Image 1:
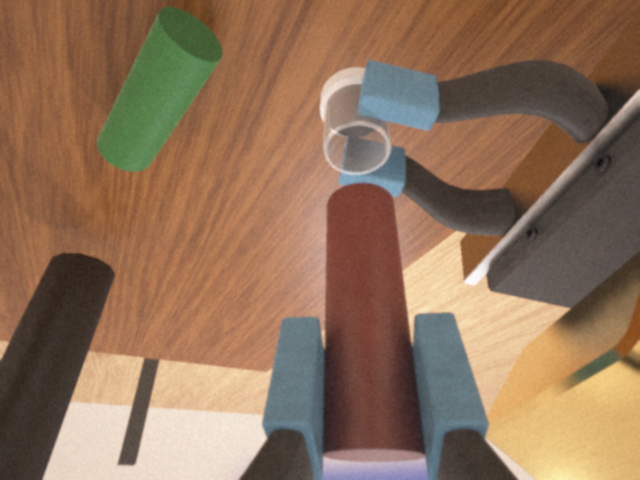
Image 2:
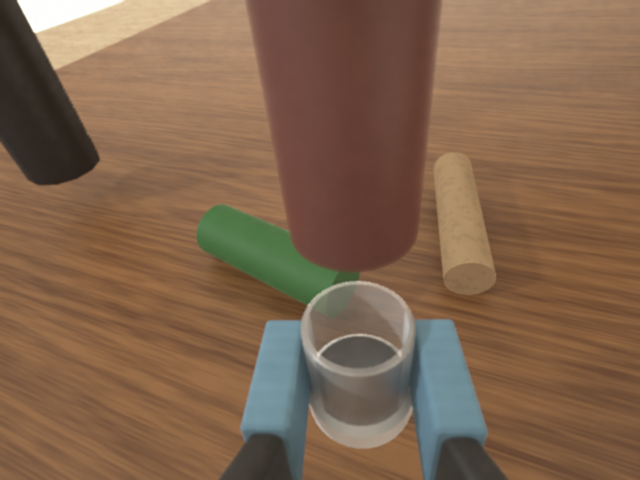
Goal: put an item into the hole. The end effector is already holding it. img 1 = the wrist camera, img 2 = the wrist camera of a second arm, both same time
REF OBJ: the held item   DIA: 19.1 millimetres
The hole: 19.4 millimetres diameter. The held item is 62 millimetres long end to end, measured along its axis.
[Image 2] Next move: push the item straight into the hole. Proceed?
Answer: Yes. It's lined up and straight, so push it straight in.
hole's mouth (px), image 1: (357, 150)
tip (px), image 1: (360, 206)
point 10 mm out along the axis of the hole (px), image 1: (358, 172)
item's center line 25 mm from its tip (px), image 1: (364, 283)
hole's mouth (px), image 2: (357, 322)
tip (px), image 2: (353, 226)
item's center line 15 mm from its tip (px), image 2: (348, 133)
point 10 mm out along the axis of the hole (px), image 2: (355, 287)
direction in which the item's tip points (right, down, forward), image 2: [0.08, 0.76, 0.65]
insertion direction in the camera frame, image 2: [0.08, 0.76, 0.65]
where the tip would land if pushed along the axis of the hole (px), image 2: (357, 322)
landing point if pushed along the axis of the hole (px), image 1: (357, 150)
